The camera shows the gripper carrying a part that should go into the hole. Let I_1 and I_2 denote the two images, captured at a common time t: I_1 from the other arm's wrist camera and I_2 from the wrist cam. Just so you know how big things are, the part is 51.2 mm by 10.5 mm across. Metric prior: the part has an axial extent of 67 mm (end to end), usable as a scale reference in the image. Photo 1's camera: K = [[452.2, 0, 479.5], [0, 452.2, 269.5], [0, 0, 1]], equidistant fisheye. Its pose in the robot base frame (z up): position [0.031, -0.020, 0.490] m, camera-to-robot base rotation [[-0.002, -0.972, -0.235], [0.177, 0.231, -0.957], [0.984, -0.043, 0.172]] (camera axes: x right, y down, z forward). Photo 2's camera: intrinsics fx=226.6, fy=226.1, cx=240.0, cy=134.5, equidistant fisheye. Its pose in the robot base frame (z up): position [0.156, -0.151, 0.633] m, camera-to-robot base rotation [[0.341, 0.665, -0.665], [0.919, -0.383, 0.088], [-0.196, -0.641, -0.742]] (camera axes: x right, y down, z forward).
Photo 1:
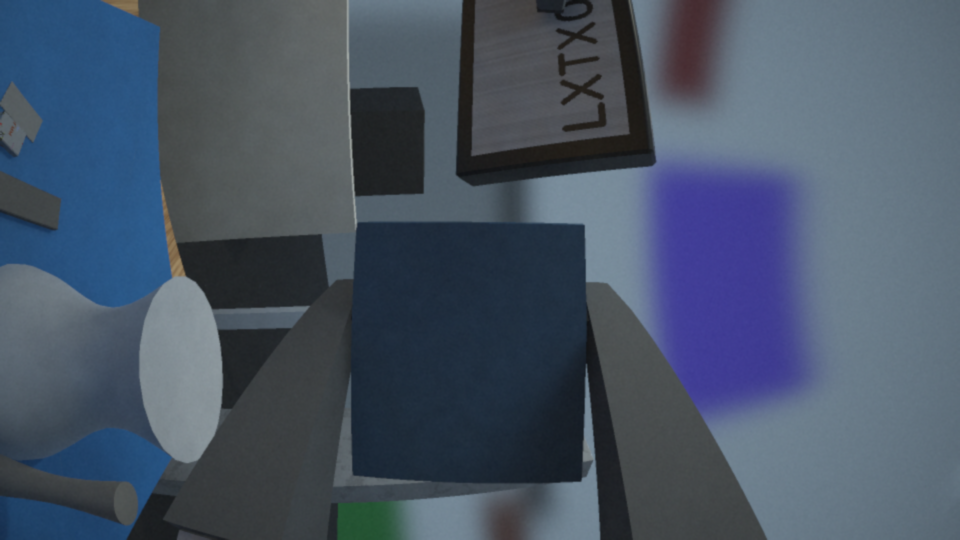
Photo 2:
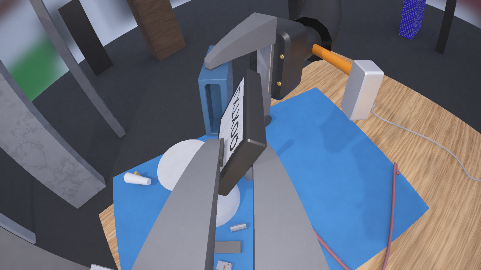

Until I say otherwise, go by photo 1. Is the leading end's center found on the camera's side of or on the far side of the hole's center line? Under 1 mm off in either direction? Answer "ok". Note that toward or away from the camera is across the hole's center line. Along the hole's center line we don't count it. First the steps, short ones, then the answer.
Photo 1: leading end at (553, 170), hole at (470, 230)
Photo 2: leading end at (238, 98), hole at (215, 111)
Let g be the gap along the axis, d the offset away from photo 1's camera, and s the offset to the right in photo 1
s ≈ 22.1 mm
In photo 1 it looks 15.6 mm out along the axis: 0.98 g - 0.21 d + 0.02 s = 15.6
In photo 2 it looks 15.2 mm across the axis (right is positive): -0.99 d - 0.17 s = 15.2
Solving: g = 11.4 mm, d = -19.1 mm
So: Camera's side

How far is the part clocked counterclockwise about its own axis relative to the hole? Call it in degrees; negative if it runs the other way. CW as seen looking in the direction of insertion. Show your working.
Across its leading end, its midline runs from (465, 182) to (651, 160)
Matched to the hole, that would run from (454, 168) to (646, 174)
So it's rolled about 25° clockwise
So: -25

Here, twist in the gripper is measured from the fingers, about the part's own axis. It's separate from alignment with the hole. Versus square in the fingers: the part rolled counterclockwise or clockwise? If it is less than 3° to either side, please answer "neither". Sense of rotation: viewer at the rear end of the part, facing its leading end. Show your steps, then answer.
Across its leading end, its midline runs from (465, 182) to (651, 160)
Square in the fingers, that would run from (454, 168) to (646, 174)
So it's rolled about 25° clockwise
So: Clockwise

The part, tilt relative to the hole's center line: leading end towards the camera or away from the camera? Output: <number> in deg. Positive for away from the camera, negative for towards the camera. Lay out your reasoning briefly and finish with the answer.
Leading end at (553, 170)
30 mm back along its center line: (548, 69)
If it were straight, that would be at (548, 69)
The difference has a component of 0.0 px towards the camera
At about 1.94 px/mm, that's 0.0 / 1.94 = 0.0 mm
Its rear end leans asin(0.0 / 30) = 0° that way
So: 0
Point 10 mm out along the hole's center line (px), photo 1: (471, 197)
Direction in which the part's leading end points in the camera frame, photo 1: [-0.01, 0.99, -0.13]
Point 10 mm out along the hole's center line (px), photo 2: (213, 119)
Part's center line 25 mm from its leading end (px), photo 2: (237, 121)
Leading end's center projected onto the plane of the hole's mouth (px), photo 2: (239, 90)
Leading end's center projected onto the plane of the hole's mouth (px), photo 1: (554, 213)
